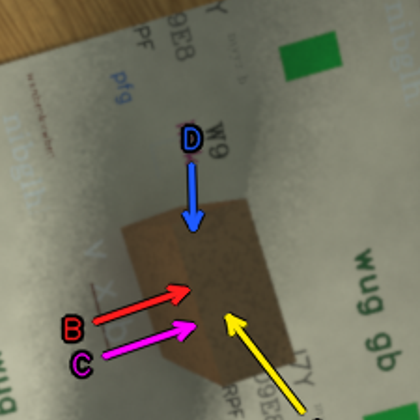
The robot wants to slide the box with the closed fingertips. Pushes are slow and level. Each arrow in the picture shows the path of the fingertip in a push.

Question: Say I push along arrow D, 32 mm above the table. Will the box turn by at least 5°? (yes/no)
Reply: no
